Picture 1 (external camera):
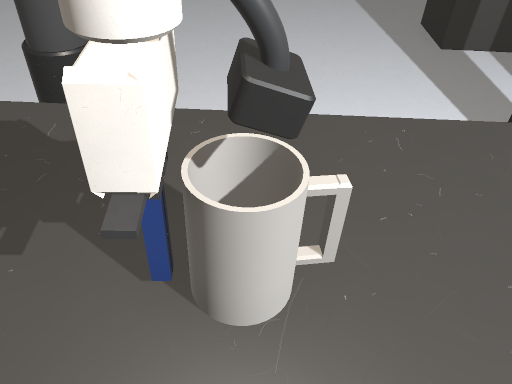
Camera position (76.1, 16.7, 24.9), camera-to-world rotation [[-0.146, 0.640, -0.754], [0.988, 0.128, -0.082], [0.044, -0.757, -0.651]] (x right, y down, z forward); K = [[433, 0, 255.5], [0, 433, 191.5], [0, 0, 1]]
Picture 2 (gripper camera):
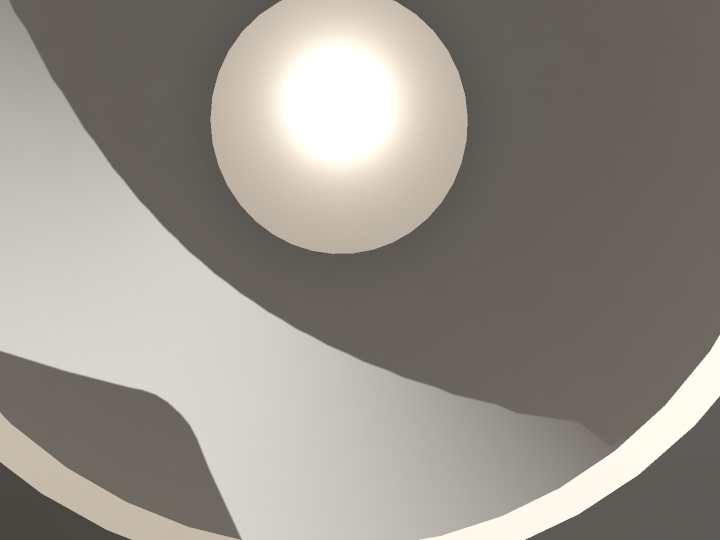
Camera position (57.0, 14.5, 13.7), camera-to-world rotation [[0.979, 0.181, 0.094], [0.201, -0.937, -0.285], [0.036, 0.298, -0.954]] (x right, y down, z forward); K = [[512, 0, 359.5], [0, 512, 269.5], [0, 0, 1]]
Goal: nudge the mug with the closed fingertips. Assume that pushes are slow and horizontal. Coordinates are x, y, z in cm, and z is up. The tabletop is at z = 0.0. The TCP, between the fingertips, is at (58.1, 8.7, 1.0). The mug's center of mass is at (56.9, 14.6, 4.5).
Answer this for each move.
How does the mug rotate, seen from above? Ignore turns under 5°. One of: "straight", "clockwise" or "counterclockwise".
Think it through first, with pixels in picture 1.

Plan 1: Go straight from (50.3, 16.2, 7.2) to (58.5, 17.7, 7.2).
Center of mass: (253, 237)
Path: (290, 147) to (304, 232)
Looking along the push, its line passes 2.7 cm left of the center of mass.
Pushing on the left turns it clockwise.
Answer: clockwise
